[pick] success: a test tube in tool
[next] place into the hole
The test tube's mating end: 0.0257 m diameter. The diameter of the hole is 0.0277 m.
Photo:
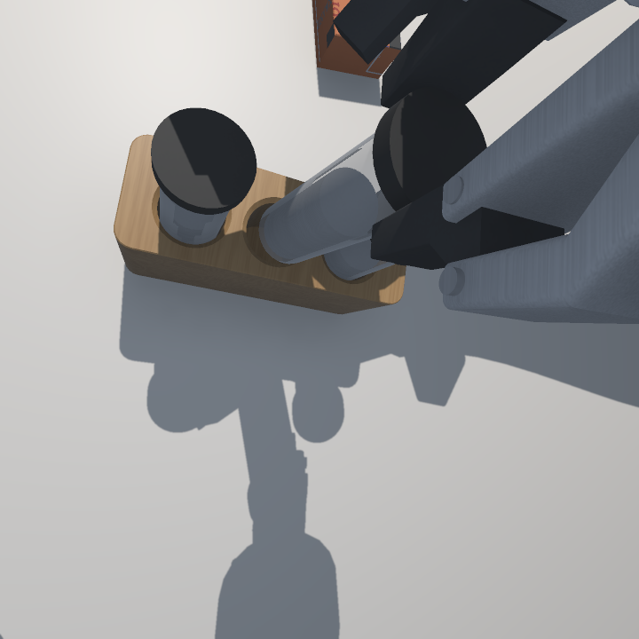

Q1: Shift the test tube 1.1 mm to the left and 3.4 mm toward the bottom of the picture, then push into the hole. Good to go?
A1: Not yet. That move goes the wrong way. Swing the test tube's rear end 7° to the left and 3° toward the top of the picture, pivoting on its leading end. Shift the test tube 1.1 mm to the left and 3.4 mm toward the top of the picture. Then push it straight in.
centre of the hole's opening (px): (278, 232)
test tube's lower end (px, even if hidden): (287, 233)
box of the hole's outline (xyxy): [247, 201, 307, 262]
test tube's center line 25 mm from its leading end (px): (314, 220)
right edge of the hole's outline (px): (307, 235)
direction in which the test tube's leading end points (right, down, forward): [-0.48, 0.02, 0.88]
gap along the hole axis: 10.4 mm
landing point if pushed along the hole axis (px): (280, 239)
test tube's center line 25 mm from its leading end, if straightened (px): (306, 215)
